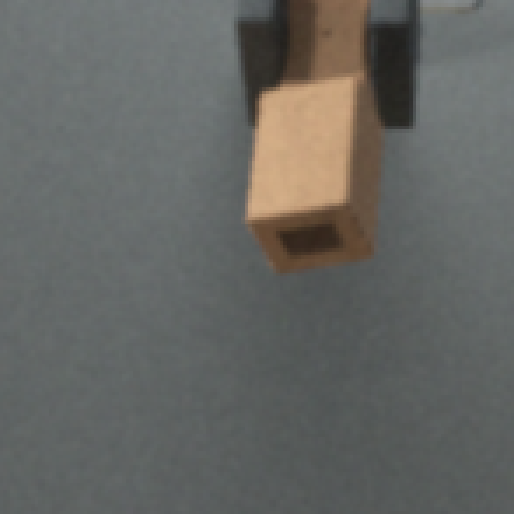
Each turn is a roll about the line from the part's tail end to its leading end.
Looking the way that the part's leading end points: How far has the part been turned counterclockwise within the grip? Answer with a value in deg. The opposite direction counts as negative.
-16
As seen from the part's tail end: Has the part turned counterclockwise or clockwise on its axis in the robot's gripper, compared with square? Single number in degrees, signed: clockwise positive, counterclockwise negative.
16
